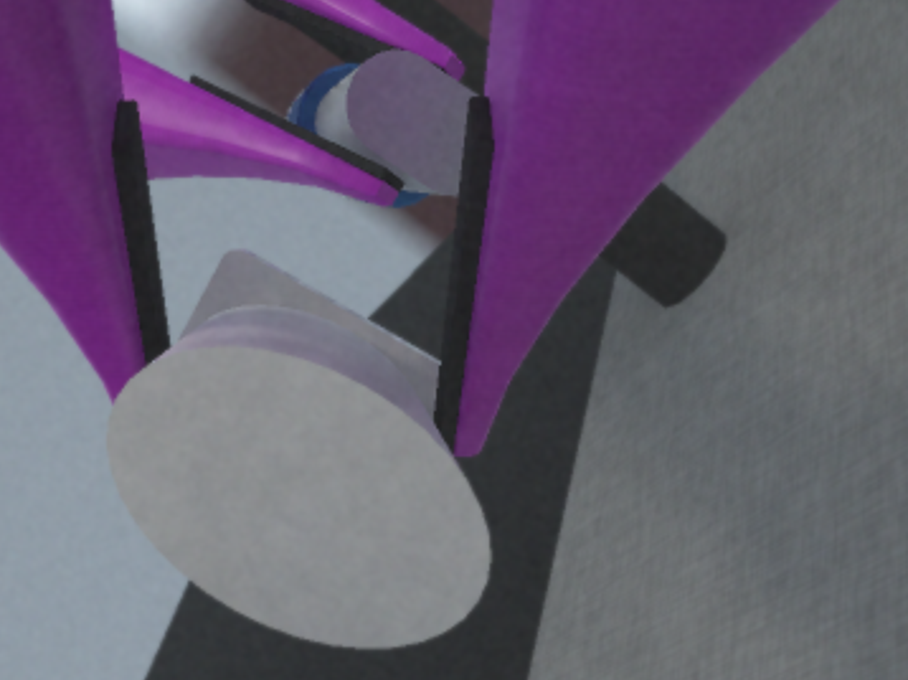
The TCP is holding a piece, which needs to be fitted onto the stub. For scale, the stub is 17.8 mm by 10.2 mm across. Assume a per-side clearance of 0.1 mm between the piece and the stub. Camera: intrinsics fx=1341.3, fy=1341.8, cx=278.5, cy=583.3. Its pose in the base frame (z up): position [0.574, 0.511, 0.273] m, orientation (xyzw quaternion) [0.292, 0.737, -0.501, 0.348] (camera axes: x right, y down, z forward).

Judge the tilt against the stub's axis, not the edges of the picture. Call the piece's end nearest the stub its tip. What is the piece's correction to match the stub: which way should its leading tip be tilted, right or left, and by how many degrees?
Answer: Left, 4 degrees

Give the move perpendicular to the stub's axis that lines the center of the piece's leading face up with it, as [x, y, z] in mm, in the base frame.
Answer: [-27.3, -0.2, 3.6]

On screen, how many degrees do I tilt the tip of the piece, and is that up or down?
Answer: 2°, up

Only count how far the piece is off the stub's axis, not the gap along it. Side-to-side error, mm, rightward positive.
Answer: -13.2 mm

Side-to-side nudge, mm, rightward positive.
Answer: 13.2 mm

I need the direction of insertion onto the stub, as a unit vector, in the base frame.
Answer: [0.00, -1.00, -0.06]

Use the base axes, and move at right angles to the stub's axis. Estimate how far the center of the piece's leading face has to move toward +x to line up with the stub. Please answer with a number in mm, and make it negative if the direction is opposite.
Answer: -27.3

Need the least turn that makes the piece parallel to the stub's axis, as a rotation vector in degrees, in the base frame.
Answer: [-4, 0, 0]

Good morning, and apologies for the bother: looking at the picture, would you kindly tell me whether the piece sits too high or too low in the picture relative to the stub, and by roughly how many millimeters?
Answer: Too low, by 24.2 mm

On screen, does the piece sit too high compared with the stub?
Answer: No

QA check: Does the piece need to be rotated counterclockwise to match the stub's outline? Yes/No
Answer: No

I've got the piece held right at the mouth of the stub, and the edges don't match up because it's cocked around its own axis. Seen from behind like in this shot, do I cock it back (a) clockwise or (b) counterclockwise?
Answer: a

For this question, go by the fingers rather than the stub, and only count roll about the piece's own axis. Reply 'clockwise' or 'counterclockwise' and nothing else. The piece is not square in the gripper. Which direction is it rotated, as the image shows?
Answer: clockwise

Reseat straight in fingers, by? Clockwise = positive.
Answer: -30°
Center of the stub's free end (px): (426, 124)
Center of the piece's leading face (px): (308, 394)
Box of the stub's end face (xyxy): [345, 49, 506, 196]
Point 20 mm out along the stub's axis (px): (457, 116)
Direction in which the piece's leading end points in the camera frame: [0.03, -0.25, 0.97]

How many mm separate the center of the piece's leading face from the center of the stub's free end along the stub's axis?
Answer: Can't tell exactly when looking along the axis: roughly 18 to 34 mm. A side view would settle it.
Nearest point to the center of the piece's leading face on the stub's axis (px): (462, 115)
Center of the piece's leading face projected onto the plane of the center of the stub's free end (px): (297, 361)
